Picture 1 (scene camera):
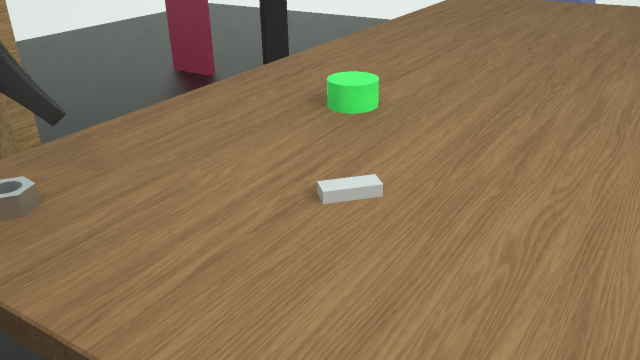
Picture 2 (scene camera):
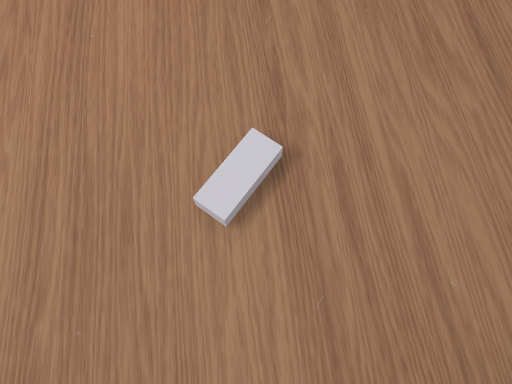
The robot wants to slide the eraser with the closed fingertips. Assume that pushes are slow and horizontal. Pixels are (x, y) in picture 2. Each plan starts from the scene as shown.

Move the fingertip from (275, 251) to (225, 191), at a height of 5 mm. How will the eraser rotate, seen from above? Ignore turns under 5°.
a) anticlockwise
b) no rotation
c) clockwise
c

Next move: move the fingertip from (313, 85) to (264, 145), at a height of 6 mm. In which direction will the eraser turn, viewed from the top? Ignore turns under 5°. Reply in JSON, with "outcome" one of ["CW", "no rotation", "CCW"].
{"outcome": "no rotation"}

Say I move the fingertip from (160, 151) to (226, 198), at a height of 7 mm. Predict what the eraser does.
It slides, and turns counterclockwise by about 30° (seen from above).
